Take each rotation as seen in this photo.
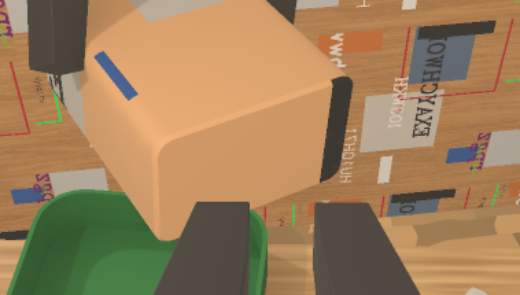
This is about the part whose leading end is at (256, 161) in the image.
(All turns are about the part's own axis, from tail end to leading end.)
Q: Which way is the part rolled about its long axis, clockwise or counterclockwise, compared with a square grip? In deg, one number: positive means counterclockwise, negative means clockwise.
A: 31
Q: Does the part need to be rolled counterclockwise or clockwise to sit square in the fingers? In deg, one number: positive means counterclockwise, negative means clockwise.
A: -31
